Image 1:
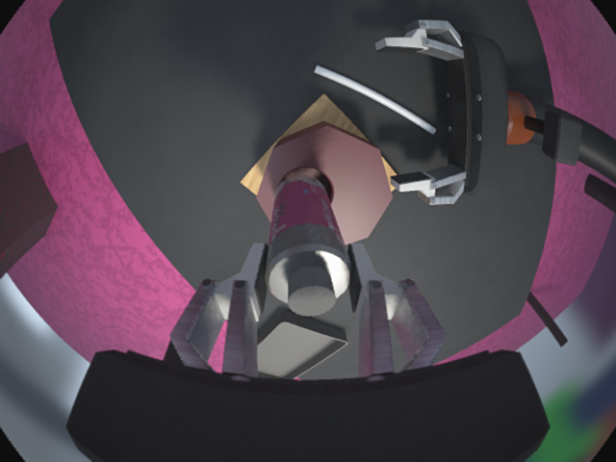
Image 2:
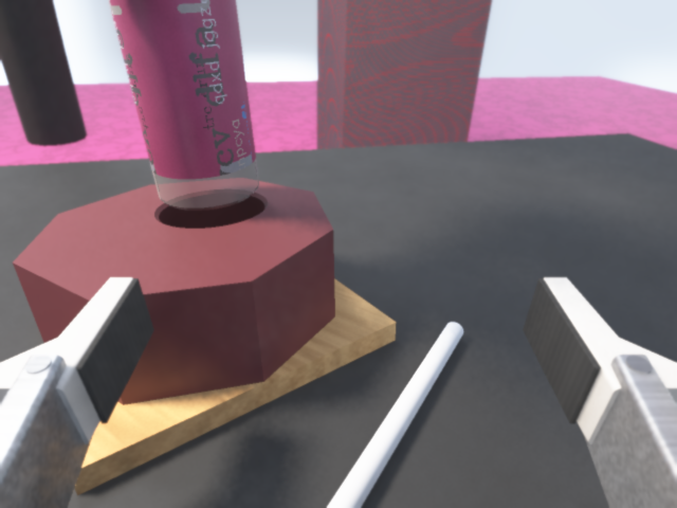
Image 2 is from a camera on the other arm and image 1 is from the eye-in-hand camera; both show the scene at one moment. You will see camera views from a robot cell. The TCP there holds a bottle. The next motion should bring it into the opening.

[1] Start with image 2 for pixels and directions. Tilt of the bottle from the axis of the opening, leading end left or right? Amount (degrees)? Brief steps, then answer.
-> Leading end at (210, 191)
50 mm back along its center line: (187, 66)
If it were straight, that would be at (191, 65)
The difference has a component of 4.6 px left
At about 2.78 px/mm, that's 4.6 / 2.78 = 1.7 mm
Its tail end leans asin(1.7 / 50) = 2° that way, so its leading end points right
=> 2° right
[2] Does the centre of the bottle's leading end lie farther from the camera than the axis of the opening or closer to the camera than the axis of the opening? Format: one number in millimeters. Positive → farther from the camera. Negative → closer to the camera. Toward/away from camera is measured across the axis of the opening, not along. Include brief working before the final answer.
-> Image 2: leading end at (210, 191), opening at (212, 206)
Image 1: leading end at (300, 198), opening at (305, 193)
Let g be the gap along the axis, d the offset away from image 2's camera, and s the offset to the right in image 2
s ≈ 0.2 mm
In image 2 it looks 6.5 mm out along the axis: 0.94 g + 0.34 d = 6.5
In image 1 it looks -3.9 mm across the axis (right is positive): -0.88 d - 0.48 s = -3.9
Solving: g = 5.4 mm, d = 4.3 mm
=> +4.3
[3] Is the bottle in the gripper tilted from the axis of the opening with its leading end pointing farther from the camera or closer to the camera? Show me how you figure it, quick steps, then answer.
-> If it were straight, the bottle would be seen about 72° from end-on
It's seen about 69° from end-on
Its tail end leans 72 - 69 = 3° closer to the camera, so its leading end points farther from the camera
=> Farther
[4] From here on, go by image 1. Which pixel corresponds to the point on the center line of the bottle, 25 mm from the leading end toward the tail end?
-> (302, 213)
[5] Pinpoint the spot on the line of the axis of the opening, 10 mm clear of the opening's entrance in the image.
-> (305, 198)
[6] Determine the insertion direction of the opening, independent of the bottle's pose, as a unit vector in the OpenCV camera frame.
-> [0.00, -0.55, 0.84]
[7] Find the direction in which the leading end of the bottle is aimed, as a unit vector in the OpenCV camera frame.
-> [-0.07, -0.55, 0.83]
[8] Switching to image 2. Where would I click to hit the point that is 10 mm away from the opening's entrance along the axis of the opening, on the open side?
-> (209, 184)
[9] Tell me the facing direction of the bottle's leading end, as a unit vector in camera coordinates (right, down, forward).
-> [0.03, 0.86, 0.51]
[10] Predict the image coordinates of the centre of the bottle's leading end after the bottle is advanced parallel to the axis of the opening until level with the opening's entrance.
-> (212, 203)
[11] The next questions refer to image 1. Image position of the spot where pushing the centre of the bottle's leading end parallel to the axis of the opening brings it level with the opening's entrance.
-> (300, 195)
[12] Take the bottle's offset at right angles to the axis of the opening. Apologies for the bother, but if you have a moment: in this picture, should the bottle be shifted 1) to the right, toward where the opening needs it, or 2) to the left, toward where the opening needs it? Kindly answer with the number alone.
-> 1
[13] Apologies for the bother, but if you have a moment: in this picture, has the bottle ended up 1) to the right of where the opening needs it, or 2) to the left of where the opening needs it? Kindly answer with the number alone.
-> 2
